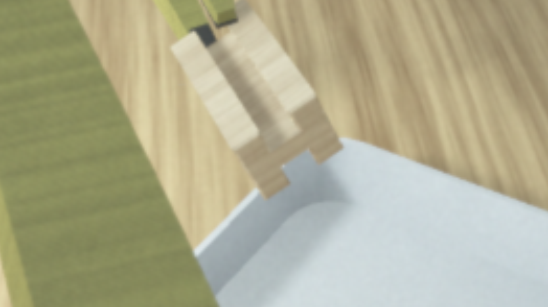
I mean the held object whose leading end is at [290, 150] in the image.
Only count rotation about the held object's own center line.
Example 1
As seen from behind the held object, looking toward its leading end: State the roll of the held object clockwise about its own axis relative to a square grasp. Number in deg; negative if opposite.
+18.2
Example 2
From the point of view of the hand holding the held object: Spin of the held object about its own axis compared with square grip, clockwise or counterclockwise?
clockwise
